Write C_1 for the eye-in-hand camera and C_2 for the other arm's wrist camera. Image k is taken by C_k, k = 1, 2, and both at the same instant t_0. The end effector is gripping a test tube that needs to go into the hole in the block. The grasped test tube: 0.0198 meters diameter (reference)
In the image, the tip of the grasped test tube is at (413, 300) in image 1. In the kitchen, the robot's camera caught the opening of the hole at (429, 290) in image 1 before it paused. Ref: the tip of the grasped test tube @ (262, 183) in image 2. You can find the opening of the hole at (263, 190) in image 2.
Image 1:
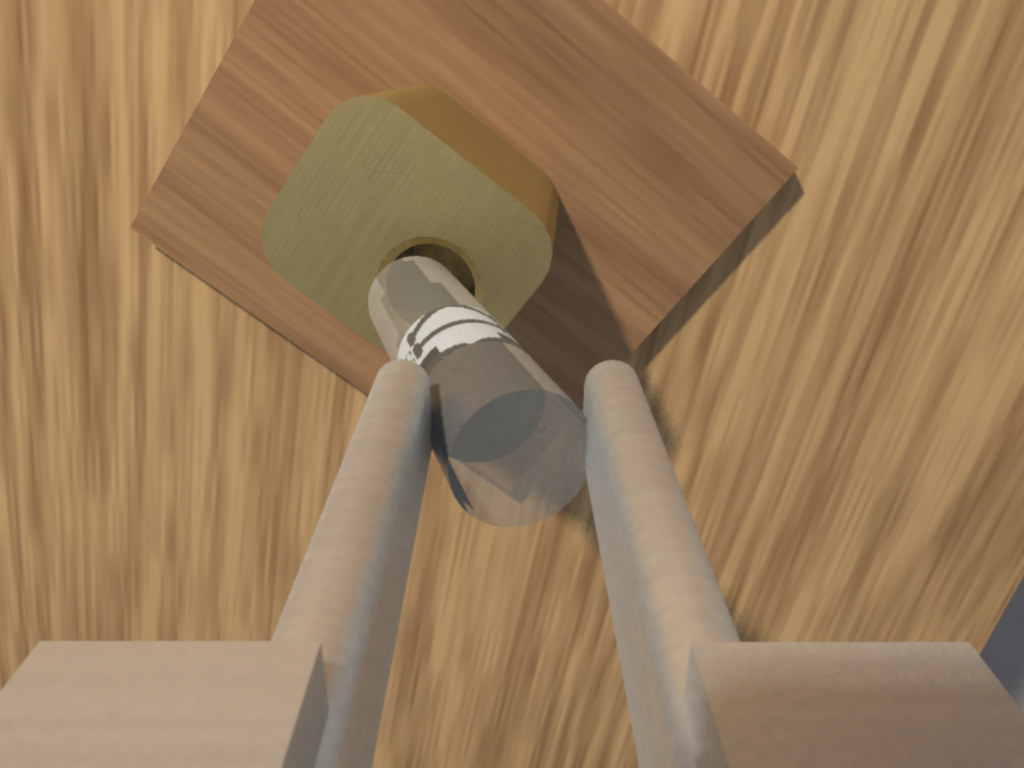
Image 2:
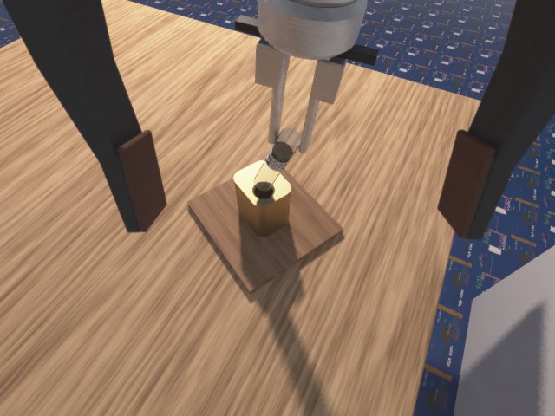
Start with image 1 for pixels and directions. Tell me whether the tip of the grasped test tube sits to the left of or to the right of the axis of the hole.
left
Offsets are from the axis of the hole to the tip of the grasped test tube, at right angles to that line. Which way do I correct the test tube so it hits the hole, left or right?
right
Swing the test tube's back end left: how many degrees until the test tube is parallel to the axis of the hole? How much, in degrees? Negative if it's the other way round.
22
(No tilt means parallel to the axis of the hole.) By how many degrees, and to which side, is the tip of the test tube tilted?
22° to the left
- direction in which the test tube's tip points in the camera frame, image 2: [-0.37, 0.45, 0.81]
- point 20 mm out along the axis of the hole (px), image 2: (263, 177)
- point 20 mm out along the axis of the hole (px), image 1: (411, 317)
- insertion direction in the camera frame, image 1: [0.08, -0.39, 0.92]
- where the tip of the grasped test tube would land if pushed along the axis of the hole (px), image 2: (262, 189)
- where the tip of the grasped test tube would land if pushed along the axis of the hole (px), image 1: (422, 287)
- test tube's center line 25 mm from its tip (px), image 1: (438, 336)
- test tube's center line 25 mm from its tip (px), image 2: (270, 170)
